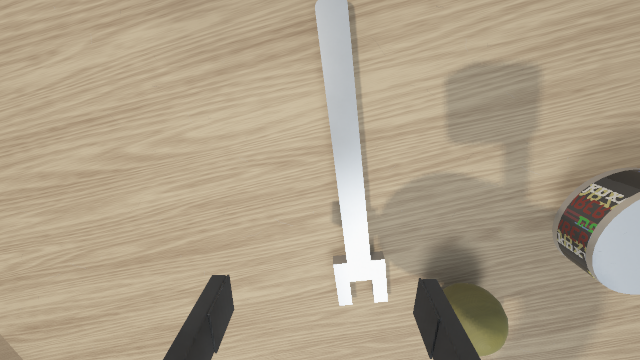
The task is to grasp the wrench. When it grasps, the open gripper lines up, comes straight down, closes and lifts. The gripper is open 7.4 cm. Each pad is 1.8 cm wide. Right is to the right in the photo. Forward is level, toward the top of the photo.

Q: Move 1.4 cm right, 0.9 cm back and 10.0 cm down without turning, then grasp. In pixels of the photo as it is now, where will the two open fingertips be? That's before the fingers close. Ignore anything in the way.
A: (294, 204) and (391, 205)

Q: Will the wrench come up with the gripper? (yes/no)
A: yes
